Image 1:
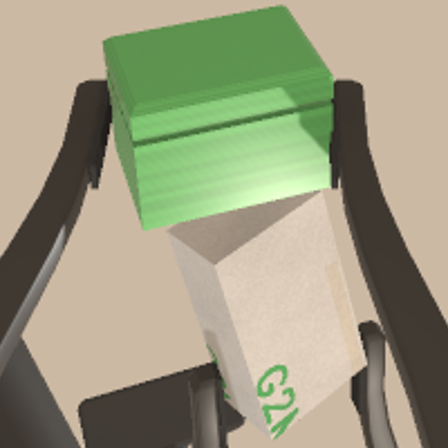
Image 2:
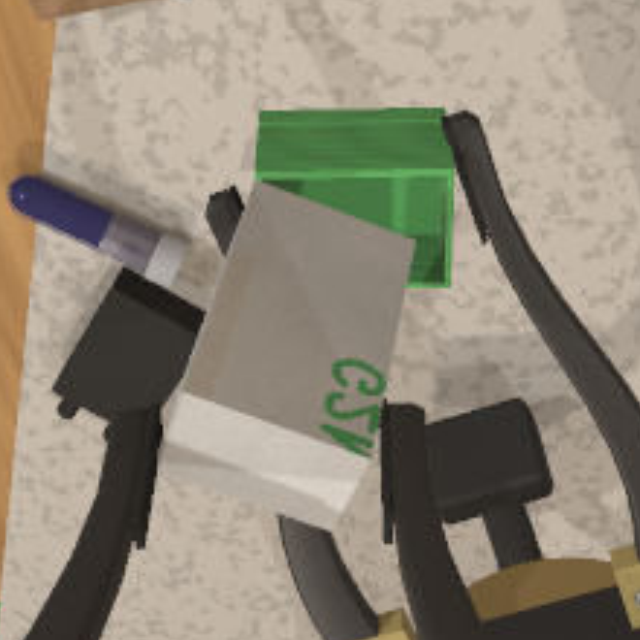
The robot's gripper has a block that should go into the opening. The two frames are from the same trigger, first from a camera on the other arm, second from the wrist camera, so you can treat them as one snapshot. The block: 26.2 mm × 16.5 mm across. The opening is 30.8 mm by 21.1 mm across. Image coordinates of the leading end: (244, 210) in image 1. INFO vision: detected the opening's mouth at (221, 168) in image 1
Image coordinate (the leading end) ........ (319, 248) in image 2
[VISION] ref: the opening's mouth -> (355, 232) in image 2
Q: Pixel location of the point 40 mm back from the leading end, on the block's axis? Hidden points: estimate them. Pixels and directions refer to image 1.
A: (289, 360)
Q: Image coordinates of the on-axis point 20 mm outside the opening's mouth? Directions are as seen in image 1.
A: (226, 252)
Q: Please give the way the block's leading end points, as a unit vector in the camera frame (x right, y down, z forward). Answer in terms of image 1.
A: [-0.22, -0.86, -0.46]
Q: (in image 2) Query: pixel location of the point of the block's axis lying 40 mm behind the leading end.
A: (268, 430)
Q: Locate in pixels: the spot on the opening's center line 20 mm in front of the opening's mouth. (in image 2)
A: (357, 297)
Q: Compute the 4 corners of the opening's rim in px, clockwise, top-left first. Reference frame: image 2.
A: (261, 179), (447, 176), (444, 283), (267, 286)
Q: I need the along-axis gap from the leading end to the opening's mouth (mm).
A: 18.0 mm
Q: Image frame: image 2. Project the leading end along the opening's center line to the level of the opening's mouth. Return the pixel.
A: (319, 192)
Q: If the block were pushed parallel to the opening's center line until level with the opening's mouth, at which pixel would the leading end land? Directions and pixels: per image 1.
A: (240, 135)
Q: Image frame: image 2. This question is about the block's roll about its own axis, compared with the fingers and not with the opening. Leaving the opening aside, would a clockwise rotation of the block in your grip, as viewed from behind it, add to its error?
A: Yes
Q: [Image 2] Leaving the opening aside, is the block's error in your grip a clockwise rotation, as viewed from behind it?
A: Yes
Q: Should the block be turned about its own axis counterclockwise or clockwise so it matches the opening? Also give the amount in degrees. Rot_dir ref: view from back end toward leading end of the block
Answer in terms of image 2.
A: counterclockwise, 21 degrees
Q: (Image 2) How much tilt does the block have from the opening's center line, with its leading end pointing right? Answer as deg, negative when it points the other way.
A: 10
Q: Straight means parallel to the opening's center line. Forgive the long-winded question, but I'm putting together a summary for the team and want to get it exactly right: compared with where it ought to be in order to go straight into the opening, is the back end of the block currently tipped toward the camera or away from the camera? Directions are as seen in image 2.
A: Away
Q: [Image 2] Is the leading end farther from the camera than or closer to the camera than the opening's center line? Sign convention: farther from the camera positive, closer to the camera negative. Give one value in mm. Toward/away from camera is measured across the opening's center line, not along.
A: -7.9
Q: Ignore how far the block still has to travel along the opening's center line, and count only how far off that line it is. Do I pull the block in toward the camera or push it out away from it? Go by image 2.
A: Push it out away from the camera, 7.9 mm.
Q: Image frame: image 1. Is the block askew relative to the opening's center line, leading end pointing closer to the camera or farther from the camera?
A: farther
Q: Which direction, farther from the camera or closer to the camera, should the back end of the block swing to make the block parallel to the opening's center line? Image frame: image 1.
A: farther
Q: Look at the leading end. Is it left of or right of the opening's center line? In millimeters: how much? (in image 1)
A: right, 3.7 mm
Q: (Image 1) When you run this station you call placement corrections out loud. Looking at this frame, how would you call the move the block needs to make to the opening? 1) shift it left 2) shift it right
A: 1
